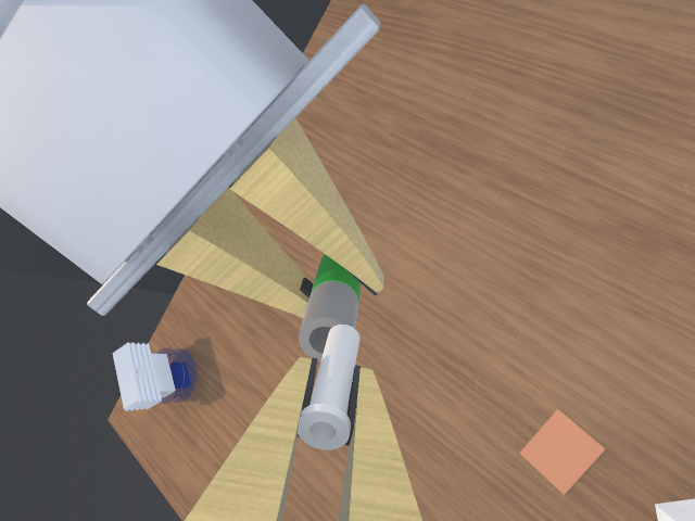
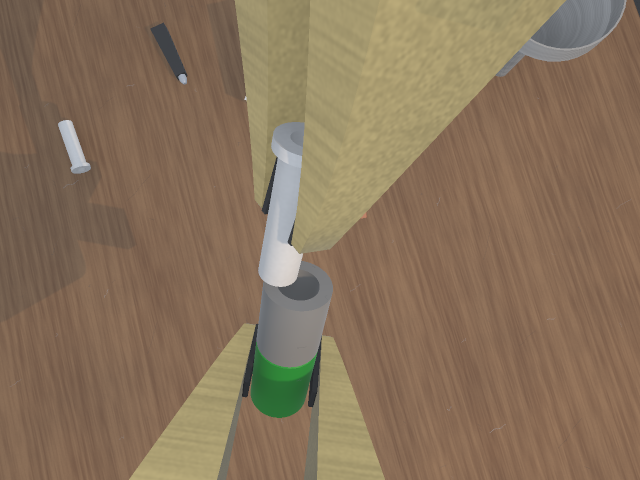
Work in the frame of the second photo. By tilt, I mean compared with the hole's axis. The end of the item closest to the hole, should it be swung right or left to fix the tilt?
It should be swung right.
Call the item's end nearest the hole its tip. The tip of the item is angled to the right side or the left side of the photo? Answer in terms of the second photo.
It is angled to the left side.
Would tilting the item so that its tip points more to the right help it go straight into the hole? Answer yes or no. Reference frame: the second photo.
yes
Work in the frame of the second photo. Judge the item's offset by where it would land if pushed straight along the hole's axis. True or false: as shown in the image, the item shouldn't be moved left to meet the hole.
True
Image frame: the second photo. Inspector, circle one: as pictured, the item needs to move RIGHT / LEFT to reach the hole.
Right
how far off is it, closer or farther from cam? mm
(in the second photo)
farther, 2.0 mm
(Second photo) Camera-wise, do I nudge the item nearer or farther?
nearer
